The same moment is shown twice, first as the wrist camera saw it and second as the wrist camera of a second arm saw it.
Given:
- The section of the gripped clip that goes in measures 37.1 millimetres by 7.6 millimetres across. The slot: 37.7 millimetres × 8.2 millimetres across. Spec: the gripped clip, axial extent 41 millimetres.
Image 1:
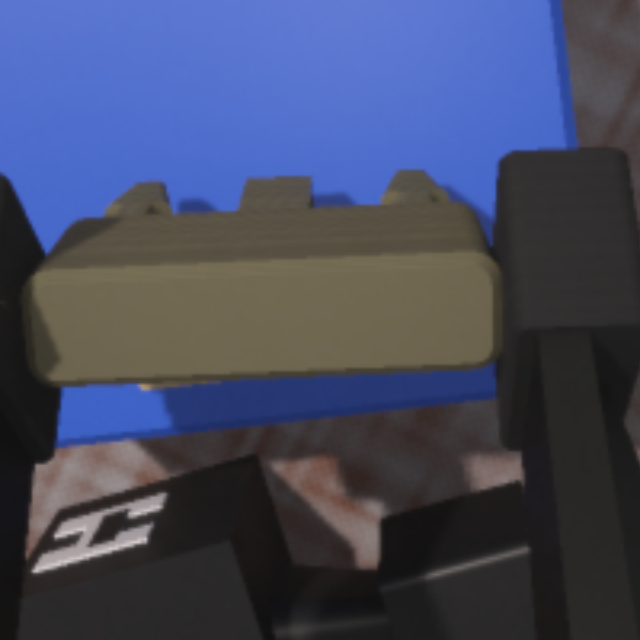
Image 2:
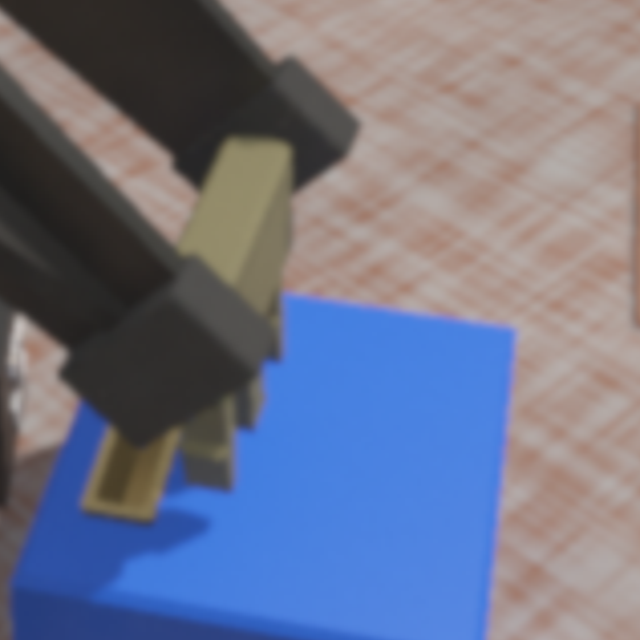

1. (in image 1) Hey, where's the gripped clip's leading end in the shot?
(281, 208)

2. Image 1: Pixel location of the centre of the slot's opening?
(300, 324)

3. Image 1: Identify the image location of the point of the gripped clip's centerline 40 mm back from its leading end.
(262, 321)

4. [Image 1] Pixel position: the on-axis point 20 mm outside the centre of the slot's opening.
(286, 372)

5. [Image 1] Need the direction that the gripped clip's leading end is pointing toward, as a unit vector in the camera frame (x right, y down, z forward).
[0.01, -0.21, 0.98]

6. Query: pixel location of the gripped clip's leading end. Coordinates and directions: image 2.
(237, 415)

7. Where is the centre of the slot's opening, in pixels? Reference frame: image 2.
(145, 423)

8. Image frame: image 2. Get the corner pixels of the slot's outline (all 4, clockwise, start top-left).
(147, 345), (194, 352), (144, 510), (92, 501)

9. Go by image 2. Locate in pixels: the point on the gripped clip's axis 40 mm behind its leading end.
(223, 219)

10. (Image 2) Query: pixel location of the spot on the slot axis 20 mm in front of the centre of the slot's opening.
(146, 329)

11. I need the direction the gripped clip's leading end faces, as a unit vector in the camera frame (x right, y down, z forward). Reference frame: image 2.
[0.09, 0.79, 0.61]

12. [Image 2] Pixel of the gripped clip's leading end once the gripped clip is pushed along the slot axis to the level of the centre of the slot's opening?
(236, 439)

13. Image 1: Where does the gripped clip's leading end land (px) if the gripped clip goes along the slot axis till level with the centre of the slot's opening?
(284, 200)

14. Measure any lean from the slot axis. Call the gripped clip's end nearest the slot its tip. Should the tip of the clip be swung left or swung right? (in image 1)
It should be swung right.

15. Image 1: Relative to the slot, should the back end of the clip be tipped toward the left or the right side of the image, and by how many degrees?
Toward the left side, 2.7 degrees

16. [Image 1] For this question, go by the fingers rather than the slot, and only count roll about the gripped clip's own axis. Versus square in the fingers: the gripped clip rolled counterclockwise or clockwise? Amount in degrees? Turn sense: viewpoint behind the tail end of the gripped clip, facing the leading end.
Clockwise, 0.1°

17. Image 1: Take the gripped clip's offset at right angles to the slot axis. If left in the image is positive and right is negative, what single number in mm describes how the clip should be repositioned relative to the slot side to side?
-1.8 mm

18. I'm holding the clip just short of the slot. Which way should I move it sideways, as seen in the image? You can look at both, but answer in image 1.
Right.

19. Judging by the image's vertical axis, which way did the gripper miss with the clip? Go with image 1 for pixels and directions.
Up

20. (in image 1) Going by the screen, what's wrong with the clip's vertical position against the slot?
It's high

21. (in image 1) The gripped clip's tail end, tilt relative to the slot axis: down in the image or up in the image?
Down

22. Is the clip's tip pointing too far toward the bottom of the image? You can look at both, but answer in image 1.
No

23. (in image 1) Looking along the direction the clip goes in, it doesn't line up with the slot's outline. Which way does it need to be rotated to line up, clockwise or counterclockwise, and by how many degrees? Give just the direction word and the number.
counterclockwise 5.2

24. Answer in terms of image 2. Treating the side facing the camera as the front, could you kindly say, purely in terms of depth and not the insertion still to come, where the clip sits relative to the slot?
In front of it

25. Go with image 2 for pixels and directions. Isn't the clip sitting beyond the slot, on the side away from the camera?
No
